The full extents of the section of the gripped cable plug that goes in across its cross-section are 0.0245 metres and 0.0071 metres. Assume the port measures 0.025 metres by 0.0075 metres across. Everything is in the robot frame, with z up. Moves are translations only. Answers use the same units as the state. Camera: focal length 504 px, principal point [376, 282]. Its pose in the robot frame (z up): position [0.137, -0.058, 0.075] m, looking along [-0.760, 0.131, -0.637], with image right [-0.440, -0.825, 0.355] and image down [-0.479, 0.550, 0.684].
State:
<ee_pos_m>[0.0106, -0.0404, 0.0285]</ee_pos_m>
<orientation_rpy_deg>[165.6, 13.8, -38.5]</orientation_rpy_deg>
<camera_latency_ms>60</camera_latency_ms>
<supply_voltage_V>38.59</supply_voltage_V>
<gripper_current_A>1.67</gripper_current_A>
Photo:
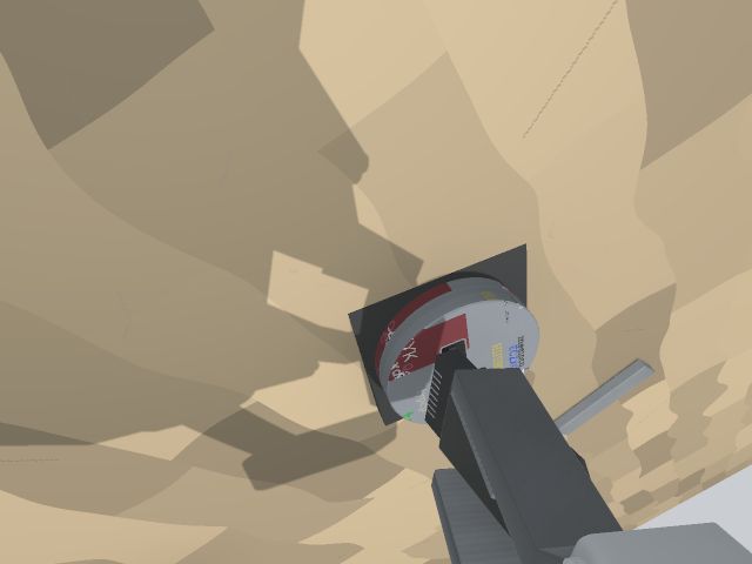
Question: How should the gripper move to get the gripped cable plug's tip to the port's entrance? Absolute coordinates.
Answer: [-0.0009, -0.0454, 0.0217]
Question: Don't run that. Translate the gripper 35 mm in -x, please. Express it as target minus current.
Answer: [-0.0350, 0.0000, 0.0000]
